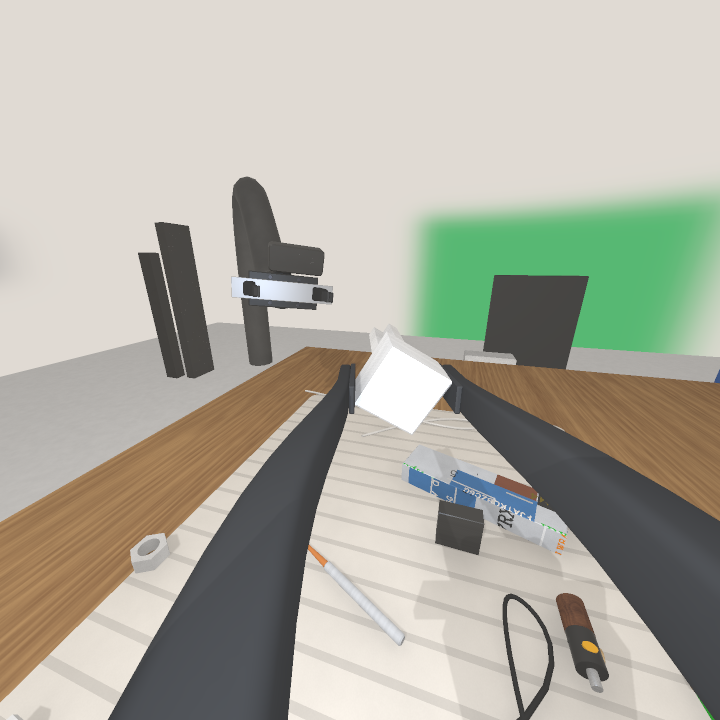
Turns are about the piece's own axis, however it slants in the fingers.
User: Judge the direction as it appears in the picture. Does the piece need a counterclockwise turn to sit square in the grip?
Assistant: Yes
